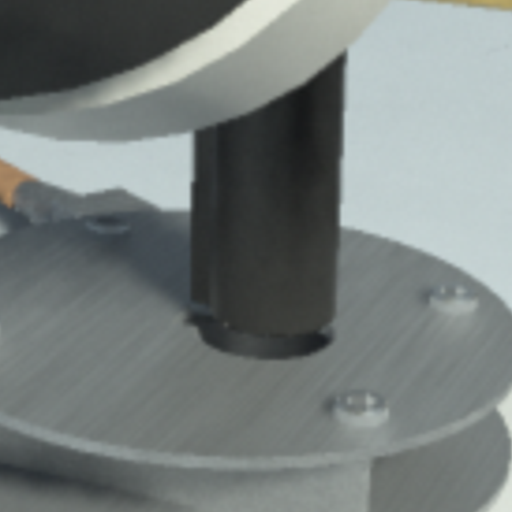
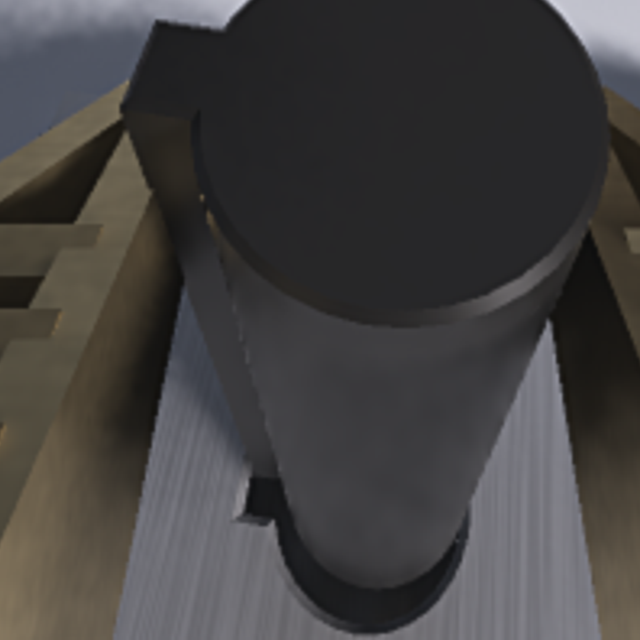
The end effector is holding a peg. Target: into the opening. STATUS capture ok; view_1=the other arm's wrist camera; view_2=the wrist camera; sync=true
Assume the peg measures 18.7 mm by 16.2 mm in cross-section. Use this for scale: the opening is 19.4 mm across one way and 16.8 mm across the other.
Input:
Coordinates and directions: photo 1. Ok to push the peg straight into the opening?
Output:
Not yet. Roll the peg 2° counterclockwise, as seen from its rear end. Move the peg 1 mm left and 1 mm to the near side. Then guide it straight in.
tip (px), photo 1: [273, 312]
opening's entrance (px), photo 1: [264, 330]
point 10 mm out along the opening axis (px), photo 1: [268, 258]
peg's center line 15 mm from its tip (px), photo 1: [276, 204]
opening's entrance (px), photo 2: [368, 499]
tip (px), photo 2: [377, 471]
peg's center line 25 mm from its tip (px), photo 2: [382, 389]
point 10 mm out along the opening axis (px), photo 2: [373, 472]
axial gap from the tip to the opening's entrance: 2 mm
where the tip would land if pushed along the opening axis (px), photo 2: [376, 476]
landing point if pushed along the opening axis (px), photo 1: [273, 326]
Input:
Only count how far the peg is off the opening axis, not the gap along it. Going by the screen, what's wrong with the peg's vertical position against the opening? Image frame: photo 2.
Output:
It's high
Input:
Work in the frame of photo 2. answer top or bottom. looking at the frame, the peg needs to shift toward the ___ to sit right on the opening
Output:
bottom
